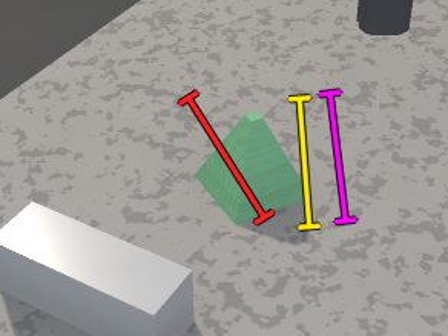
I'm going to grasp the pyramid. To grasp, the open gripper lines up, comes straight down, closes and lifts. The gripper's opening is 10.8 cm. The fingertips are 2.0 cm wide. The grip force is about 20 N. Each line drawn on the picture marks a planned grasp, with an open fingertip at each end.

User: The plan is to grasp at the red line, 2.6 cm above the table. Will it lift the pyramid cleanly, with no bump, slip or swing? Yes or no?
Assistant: Yes
